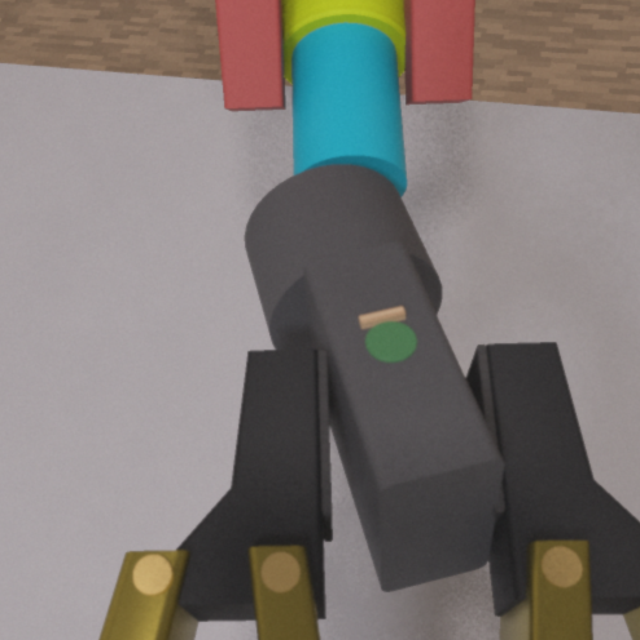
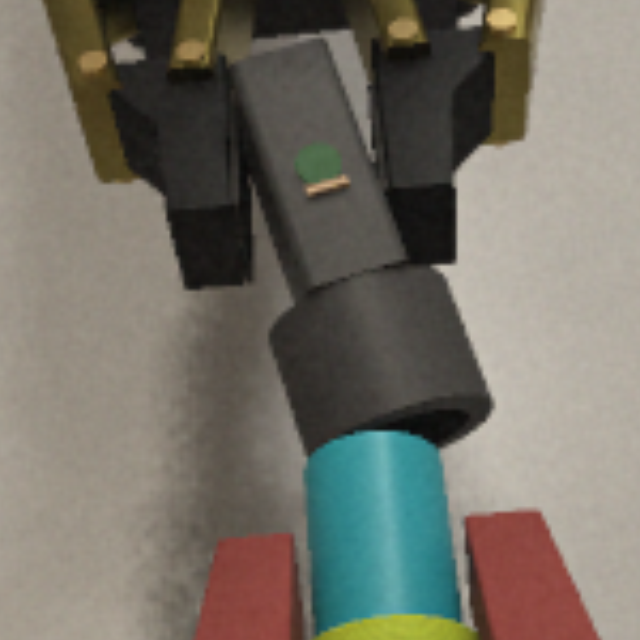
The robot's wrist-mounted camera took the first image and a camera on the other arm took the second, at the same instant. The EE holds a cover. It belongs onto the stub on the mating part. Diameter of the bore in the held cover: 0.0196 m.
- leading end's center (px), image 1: [324, 227]
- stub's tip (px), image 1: [350, 187]
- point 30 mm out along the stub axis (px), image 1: [358, 353]
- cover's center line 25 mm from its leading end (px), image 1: [366, 339]
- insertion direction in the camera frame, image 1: [-0.01, -0.89, 0.46]
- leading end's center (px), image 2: [403, 439]
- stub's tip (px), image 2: [373, 469]
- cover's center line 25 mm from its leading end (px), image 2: [347, 283]
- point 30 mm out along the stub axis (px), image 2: [356, 298]
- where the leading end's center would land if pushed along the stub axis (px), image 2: [407, 476]
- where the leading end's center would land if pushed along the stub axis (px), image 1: [323, 196]
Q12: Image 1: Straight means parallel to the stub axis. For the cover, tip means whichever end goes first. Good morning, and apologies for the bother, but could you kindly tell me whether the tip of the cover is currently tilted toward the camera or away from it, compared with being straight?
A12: Away
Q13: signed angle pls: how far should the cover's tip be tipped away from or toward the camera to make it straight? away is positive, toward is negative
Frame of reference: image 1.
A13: -16°
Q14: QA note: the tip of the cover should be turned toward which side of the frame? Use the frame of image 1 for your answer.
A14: Right
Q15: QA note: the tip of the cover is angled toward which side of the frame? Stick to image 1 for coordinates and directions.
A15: Left
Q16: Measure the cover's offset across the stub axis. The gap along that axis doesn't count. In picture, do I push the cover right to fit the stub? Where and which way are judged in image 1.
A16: Yes
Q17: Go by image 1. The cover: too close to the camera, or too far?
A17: Too far
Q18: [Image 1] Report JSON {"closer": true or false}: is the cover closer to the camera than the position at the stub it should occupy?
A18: {"closer": false}
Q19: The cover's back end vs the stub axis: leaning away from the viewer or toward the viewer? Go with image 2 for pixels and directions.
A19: toward
